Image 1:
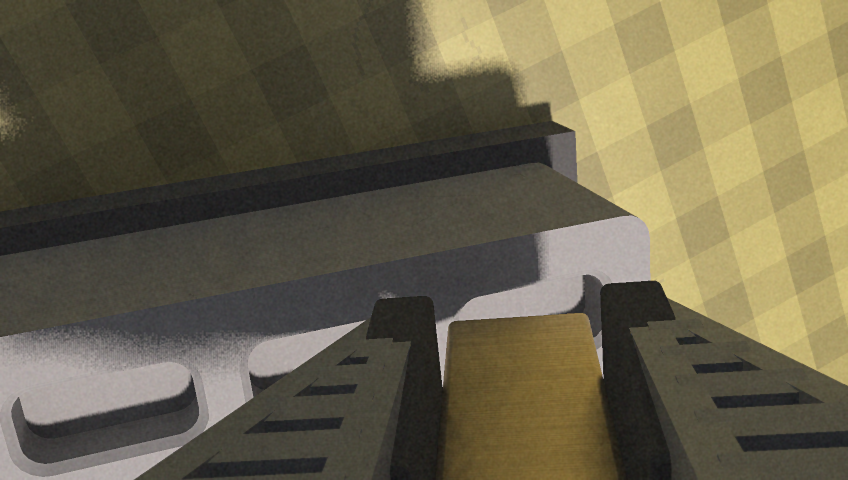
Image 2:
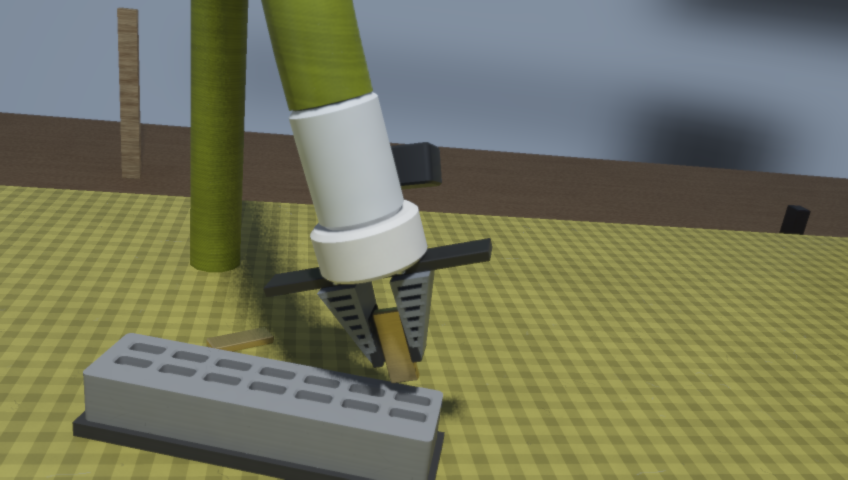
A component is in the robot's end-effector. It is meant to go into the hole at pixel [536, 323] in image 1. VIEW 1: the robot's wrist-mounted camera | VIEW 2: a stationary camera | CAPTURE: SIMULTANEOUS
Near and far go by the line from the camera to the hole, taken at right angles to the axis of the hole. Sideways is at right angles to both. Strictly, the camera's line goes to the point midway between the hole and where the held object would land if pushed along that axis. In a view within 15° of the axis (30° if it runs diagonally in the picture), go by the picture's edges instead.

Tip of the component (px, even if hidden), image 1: (518, 335)
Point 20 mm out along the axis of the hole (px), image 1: (610, 395)
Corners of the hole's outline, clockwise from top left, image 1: (459, 304), (606, 273), (608, 340), (465, 373)
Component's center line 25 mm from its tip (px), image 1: (528, 461)
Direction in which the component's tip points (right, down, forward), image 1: [0.06, -0.35, 0.93]
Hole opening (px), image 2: (412, 397)
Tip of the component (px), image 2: (405, 379)
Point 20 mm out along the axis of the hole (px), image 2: (417, 366)
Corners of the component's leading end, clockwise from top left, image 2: (394, 379), (418, 376), (417, 380), (393, 383)
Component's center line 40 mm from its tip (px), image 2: (388, 315)
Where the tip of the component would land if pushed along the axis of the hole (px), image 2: (404, 392)
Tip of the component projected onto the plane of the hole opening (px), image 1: (493, 308)
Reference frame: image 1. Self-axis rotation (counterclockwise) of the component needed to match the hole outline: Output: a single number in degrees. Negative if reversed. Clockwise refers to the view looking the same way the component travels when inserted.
0
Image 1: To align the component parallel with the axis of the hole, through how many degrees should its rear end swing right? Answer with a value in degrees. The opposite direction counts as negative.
+16
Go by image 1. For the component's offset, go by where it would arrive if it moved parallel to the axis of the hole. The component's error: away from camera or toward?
Toward the camera.
